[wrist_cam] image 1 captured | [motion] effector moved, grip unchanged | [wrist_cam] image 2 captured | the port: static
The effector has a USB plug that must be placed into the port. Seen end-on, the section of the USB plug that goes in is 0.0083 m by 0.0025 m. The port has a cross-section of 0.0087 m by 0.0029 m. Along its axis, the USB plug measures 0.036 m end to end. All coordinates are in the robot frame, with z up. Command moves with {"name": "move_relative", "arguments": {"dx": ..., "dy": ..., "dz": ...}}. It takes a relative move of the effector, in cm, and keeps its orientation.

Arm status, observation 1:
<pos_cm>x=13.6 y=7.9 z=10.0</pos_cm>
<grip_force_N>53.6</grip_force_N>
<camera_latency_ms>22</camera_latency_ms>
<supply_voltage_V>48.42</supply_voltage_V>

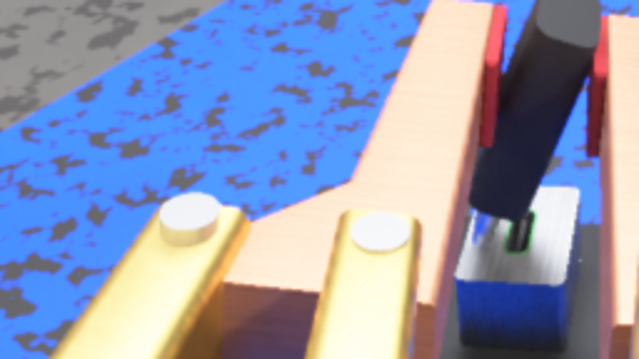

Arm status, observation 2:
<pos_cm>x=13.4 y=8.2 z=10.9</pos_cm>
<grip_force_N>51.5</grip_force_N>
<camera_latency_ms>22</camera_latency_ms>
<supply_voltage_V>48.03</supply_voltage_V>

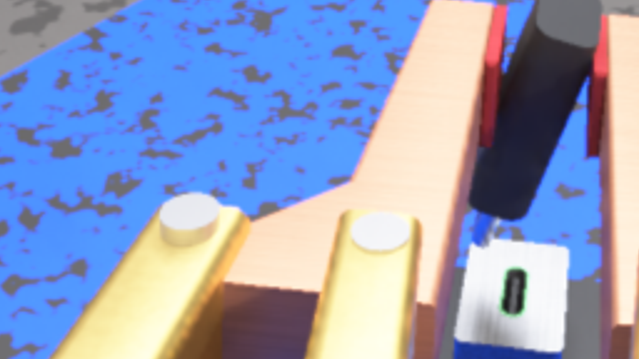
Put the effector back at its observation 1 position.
{"name": "move_relative", "arguments": {"dx": 0.2, "dy": -0.3, "dz": -0.9}}
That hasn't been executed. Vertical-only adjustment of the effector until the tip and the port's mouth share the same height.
{"name": "move_relative", "arguments": {"dx": 0.0, "dy": 0.0, "dz": -1.0}}
